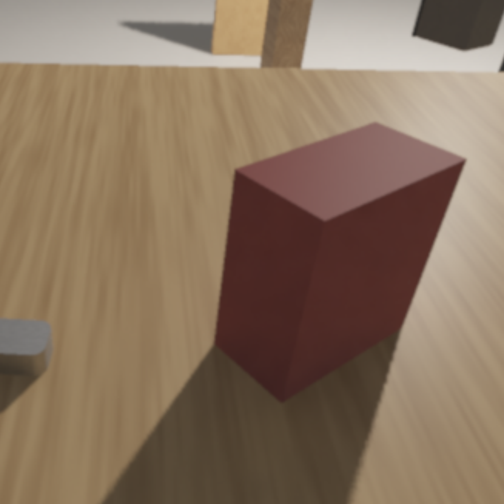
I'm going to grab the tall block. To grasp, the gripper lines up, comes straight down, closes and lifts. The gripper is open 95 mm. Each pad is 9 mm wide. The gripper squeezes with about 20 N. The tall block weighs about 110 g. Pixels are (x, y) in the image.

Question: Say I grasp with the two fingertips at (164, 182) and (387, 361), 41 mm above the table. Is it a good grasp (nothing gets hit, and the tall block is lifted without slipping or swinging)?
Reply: Yes.
